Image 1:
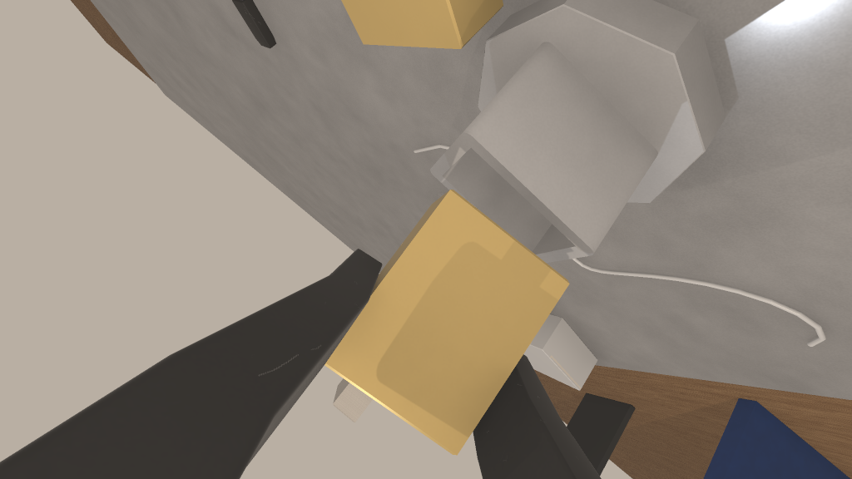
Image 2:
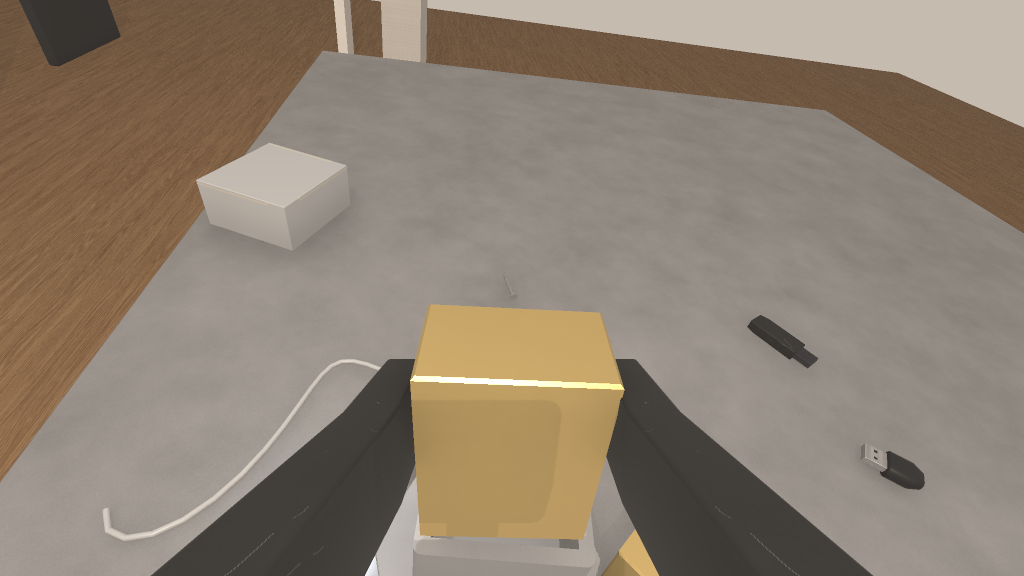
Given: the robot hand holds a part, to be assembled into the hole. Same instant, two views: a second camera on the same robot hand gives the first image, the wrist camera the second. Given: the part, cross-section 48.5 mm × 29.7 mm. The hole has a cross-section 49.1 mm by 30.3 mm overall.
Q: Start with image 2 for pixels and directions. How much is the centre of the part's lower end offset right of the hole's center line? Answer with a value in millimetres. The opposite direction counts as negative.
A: -1.9
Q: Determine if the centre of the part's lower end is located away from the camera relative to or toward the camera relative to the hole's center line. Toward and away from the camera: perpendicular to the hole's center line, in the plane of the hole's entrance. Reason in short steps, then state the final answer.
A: Image 2: leading end at (502,493), hole at (507,497)
Image 1: leading end at (495,238), hole at (503,208)
Let g be the gap along the axis, d the offset away from image 2's camera, and s the offset to the right in image 2
s ≈ -1.9 mm
In image 2 it looks 0.7 mm out along the axis: 0.44 g + 0.9 d + 0.01 s = 0.7
In image 1 it looks 9.9 mm out along the axis: 0.89 g + 0.41 d - 0.21 s = 9.9
Solving: g = 13.3 mm, d = -5.7 mm
Answer: toward
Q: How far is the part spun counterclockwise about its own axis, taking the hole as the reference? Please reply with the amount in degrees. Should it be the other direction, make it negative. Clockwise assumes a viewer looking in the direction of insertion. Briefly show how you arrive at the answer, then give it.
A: Across its leading end, its midline runs from (429,491) to (573,495)
Matched to the hole, that would run from (430,490) to (573,497)
So it's rolled about 1° counterclockwise
Answer: 1
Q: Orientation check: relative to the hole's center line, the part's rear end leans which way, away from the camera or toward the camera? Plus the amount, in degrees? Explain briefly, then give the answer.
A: If it were straight, the part would be seen about 27° from end-on
It's seen about 34° from end-on
Its rear end leans 34 - 27 = 7° away from the camera, so its leading end points toward the camera
Answer: 7 deg away
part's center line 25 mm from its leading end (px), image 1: (454,296)
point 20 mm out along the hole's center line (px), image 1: (472,248)
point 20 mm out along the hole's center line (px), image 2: (515,469)
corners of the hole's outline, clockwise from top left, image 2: (443,451), (572,464), (579,549), (430,537)
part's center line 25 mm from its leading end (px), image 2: (507,442)
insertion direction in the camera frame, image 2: [-0.14, 0.75, 0.64]
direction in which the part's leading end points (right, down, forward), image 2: [-0.07, 0.84, 0.54]
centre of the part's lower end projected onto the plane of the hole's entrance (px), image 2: (497,512)
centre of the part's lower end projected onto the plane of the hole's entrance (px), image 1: (516,210)
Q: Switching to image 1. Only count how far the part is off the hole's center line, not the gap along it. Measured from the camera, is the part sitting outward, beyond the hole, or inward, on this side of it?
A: Inward
